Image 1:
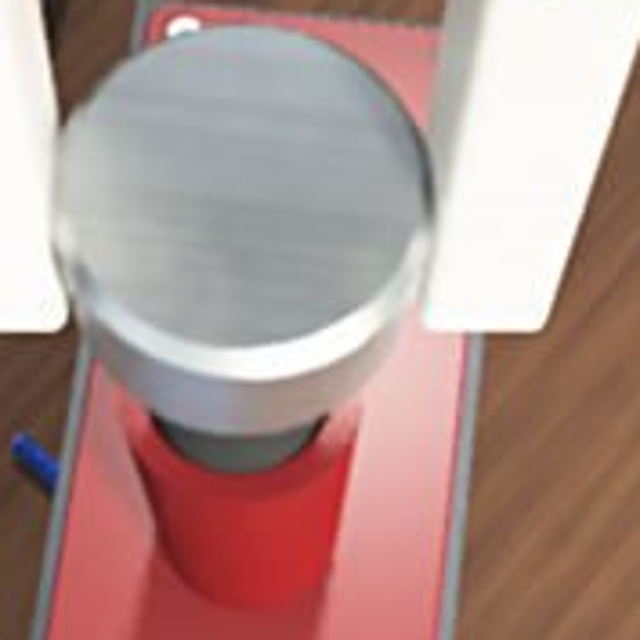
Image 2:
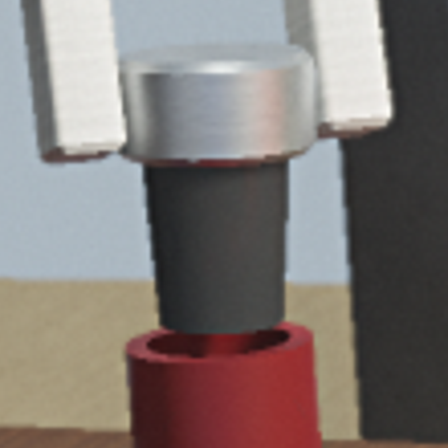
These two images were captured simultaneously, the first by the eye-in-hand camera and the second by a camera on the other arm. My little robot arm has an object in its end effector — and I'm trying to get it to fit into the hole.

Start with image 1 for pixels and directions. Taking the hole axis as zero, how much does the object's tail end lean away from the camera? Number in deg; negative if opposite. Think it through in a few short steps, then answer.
If it were straight, the object would be seen about 23° from end-on
It's seen about 23° from end-on
Its tail end leans 23 - 23 = 0°
So: 0
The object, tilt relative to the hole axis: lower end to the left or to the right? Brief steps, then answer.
Lower end at (238, 391)
30 mm back along its center line: (243, 186)
If it were straight, that would be at (222, 184)
The difference has a component of 20.3 px to the right
At about 17.35 px/mm, that's 20.3 / 17.35 = 1.2 mm
Its tail end leans asin(1.2 / 30) = 2° that way, so its lower end points to the left
So: left
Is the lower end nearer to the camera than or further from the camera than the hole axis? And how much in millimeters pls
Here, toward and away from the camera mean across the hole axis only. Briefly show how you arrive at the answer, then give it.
Image 1: lower end at (238, 391), hole at (239, 382)
Image 2: lower end at (221, 321), hole at (218, 340)
Let g be the gap along the axis, d the offset away from image 1's camera, and s the offset to the right in image 1
s ≈ -0.1 mm
In image 1 it looks -0.7 mm out along the axis: 0.4 g + 0.92 d = -0.7
In image 2 it looks 2.1 mm out along the axis: 0.98 g + 0.21 d + 0.07 s = 2.1
Solving: g = 2.6 mm, d = -1.9 mm
So: 1.9 mm nearer
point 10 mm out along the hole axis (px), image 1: (235, 330)
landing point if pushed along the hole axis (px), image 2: (223, 343)
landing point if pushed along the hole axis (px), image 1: (239, 403)
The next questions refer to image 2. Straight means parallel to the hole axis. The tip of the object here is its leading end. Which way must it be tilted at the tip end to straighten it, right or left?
right
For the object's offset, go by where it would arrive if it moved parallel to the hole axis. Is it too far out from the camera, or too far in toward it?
Too far in toward the camera, 1.8 mm.
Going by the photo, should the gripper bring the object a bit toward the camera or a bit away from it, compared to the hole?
A bit away from the camera, 1.8 mm.
